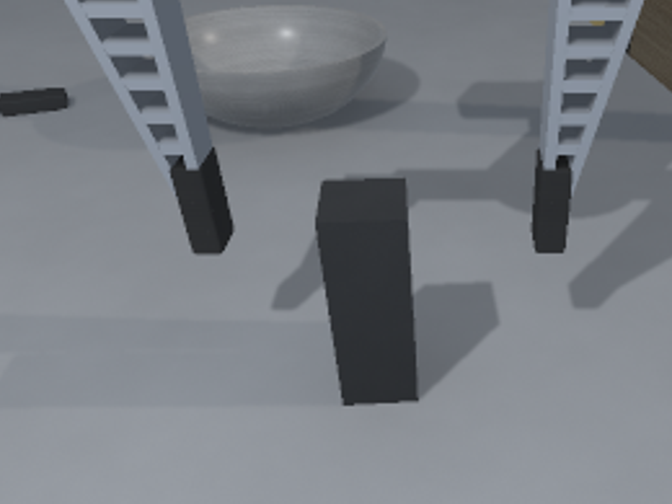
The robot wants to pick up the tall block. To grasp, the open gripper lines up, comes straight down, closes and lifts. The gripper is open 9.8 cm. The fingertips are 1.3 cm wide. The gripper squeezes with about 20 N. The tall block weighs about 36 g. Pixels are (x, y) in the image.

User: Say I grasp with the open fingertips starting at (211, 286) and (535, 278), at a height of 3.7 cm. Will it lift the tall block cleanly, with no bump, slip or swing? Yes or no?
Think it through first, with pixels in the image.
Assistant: Way in: clear.
The fingers overlap it by 2.9 cm from their tips.
Width at the pads: 2.4 cm
Once gripped, the pads press on it head-on.
Weight: about 36 g
Center of mass: (372, 297), 0.1 cm horizontally from the middle of where it's gripped
The pads can hold that.
Answer: Yes
